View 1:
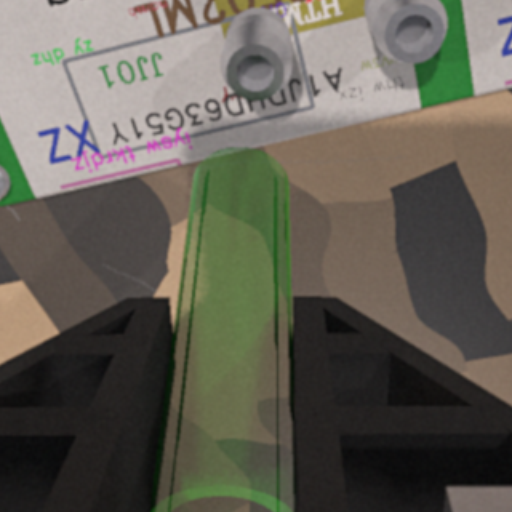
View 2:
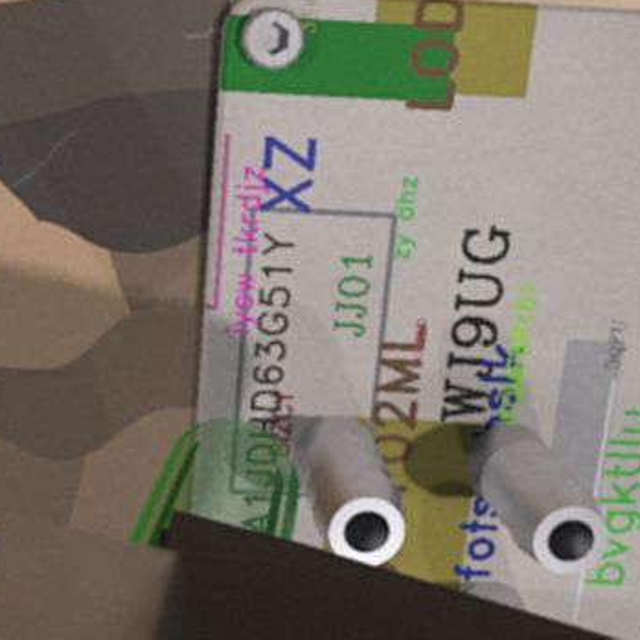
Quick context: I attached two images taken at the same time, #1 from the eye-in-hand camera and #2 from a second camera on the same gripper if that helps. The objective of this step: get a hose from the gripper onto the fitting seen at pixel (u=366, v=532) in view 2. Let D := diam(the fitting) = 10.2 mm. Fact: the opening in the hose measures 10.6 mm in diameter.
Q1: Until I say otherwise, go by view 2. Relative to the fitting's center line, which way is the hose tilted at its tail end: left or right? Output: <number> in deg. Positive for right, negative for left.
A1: -11.1
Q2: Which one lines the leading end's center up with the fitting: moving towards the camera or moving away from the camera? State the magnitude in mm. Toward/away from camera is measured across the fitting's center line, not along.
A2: 11 mm away
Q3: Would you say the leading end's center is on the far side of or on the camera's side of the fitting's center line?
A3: Camera's side
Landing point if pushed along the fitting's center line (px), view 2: [229, 473]
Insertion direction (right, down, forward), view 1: [0.01, -0.48, 0.88]
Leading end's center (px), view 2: [231, 481]
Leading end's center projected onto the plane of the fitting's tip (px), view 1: [241, 180]
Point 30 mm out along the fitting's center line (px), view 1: [246, 158]
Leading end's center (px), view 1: [240, 185]
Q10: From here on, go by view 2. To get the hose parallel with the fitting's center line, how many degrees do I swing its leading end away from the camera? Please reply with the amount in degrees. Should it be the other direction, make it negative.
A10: -6.9
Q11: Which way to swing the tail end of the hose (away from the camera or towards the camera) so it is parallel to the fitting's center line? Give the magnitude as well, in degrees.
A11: 6.9° away
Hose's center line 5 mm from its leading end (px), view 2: [224, 504]
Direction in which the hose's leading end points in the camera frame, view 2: [0.21, -0.14, 0.97]
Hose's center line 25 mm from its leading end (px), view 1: [234, 312]
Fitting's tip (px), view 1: [255, 73]
